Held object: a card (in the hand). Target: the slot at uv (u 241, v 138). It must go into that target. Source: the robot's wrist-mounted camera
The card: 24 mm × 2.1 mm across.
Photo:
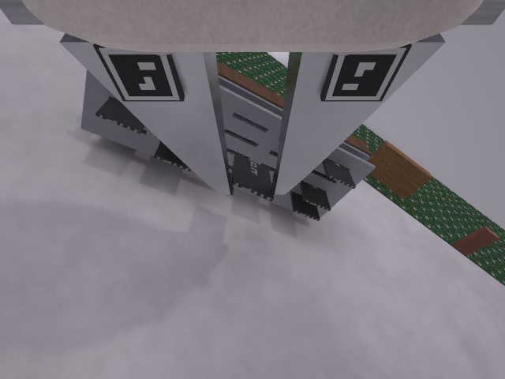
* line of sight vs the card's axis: 27.8°
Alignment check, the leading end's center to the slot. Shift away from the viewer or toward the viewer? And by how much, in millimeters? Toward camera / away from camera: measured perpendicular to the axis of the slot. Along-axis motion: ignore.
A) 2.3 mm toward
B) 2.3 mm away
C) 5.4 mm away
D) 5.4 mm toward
A
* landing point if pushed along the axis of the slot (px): (251, 141)
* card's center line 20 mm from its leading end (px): (252, 179)
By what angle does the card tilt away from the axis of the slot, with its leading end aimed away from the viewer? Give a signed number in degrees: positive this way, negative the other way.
9.5
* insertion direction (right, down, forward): [0.00, -0.68, 0.73]
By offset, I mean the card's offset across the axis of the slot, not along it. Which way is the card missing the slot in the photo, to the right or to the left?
It's missing it to the right.
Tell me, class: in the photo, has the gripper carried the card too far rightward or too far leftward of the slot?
It has carried it too far rightward.
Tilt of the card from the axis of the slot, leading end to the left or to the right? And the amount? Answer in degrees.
1.3° left
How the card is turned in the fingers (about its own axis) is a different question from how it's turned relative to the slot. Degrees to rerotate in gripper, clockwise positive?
-28.8°
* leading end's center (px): (251, 162)
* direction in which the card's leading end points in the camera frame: [-0.03, -0.55, 0.83]
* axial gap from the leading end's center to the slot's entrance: 22.7 mm
